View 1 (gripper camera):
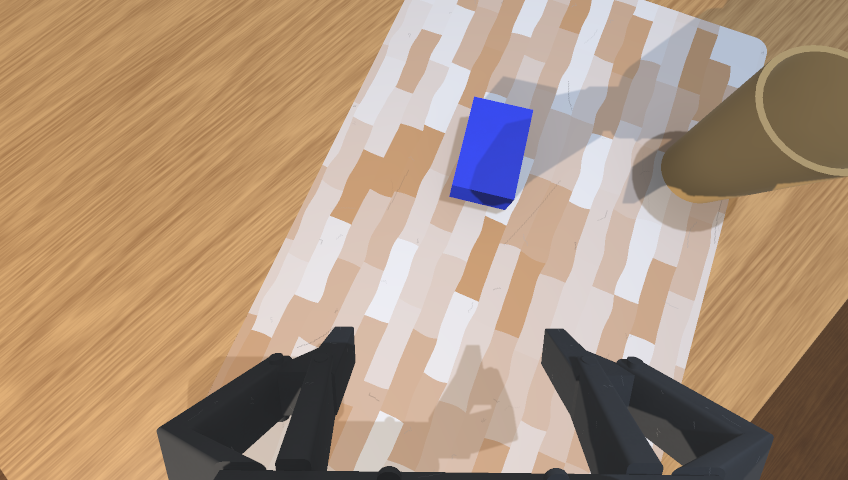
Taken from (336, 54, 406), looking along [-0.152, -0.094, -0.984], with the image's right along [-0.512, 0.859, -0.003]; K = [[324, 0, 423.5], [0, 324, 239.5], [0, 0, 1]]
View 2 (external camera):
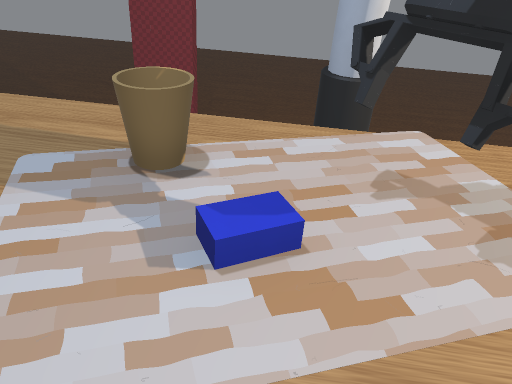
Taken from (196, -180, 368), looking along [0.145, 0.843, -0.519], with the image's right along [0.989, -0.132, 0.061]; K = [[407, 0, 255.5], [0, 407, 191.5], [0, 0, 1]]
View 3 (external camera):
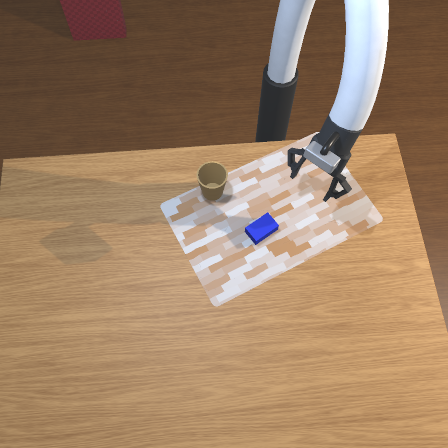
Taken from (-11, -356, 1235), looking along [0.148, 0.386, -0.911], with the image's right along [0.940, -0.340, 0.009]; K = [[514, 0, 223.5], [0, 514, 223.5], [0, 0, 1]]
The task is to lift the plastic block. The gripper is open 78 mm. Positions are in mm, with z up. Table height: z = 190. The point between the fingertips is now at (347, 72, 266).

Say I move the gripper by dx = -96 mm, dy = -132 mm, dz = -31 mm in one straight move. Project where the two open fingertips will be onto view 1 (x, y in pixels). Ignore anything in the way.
(267, 73) and (399, 74)

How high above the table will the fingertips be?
45 mm

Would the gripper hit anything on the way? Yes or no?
No
